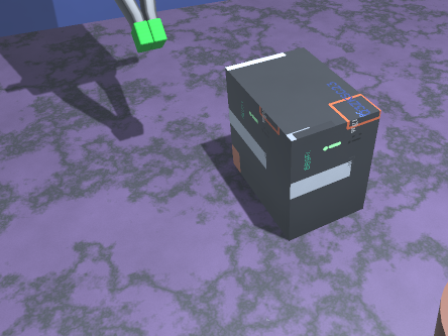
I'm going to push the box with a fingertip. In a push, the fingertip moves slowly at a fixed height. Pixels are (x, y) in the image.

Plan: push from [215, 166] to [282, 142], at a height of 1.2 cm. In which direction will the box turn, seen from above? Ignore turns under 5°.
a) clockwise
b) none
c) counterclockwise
a
